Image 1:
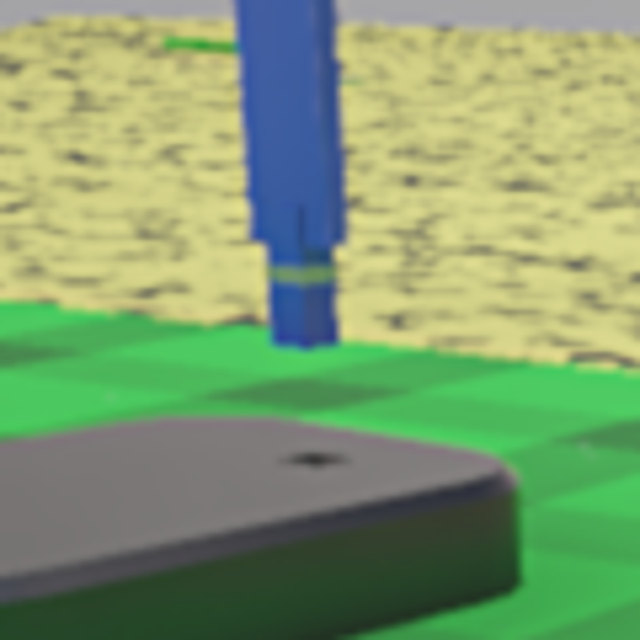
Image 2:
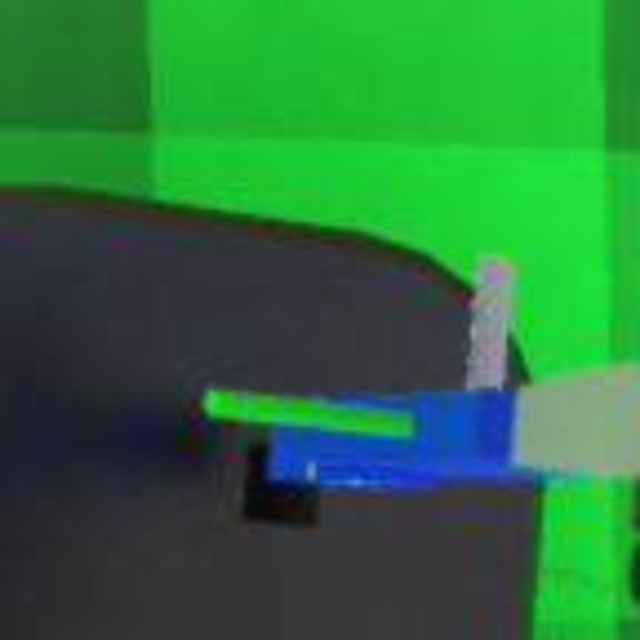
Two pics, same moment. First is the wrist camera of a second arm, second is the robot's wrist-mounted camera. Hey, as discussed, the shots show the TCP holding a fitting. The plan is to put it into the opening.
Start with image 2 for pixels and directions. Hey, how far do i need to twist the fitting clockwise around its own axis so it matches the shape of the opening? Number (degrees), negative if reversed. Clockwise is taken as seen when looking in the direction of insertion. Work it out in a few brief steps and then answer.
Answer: Across its tip, its midline runs from (304, 482) to (311, 403)
Matched to the opening, that would run from (304, 482) to (311, 403)
So it's rolled about 0°
Answer: 0
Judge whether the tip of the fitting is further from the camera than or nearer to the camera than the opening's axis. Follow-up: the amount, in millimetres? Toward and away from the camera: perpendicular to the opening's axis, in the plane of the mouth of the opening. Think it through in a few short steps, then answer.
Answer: Image 2: tip at (307, 442), opening at (284, 484)
Image 1: tip at (305, 347), opening at (316, 459)
Let g be the gap along the axis, d the offset away from image 2's camera, and s the offset downward in image 2
s ≈ -2.0 mm
In image 2 it looks 1.1 mm out along the axis: 0.37 g + 0.93 d + 0.02 s = 1.1
In image 1 it looks 8.4 mm out along the axis: 0.98 g - 0.11 d - 0.14 s = 8.4
Solving: g = 8.1 mm, d = -2.0 mm
Answer: 2.0 mm nearer
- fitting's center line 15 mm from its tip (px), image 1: (293, 140)
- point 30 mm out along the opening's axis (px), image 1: (292, 42)
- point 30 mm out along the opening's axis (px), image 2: (559, 487)
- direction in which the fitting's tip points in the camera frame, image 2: [-0.51, -0.03, 0.86]
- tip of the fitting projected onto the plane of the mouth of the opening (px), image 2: (245, 444)
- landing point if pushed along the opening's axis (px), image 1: (311, 452)
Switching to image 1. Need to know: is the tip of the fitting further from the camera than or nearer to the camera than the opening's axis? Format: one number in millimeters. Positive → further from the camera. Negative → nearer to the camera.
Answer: +2.8
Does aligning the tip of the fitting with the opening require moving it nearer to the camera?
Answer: yes
